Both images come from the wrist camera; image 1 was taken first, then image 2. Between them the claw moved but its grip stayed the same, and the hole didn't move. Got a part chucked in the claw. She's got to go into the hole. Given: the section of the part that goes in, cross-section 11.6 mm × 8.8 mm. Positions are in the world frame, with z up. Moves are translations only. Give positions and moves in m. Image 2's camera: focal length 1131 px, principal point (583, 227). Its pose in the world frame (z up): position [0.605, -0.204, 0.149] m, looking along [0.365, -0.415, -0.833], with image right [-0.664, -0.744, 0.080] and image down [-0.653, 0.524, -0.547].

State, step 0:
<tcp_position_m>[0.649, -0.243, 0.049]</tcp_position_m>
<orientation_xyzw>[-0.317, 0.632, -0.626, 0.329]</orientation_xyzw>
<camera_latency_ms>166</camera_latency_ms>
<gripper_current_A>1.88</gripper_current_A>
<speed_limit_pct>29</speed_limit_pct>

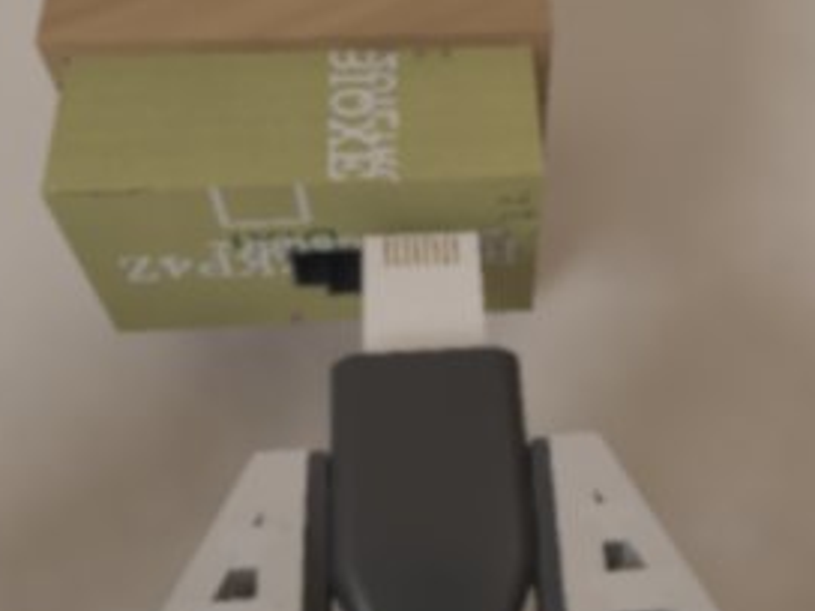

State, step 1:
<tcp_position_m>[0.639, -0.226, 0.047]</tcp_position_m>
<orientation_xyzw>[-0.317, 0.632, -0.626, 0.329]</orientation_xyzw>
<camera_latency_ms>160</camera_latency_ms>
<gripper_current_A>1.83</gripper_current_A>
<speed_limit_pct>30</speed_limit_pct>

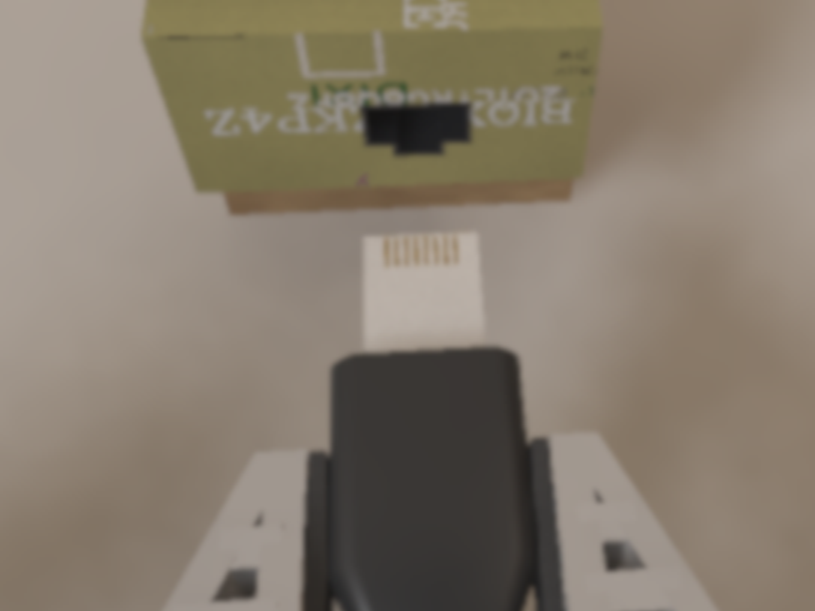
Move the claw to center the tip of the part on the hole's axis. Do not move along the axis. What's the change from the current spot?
[0.000, 0.000, -0.004]
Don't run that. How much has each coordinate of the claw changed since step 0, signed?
[-0.010, 0.017, -0.002]
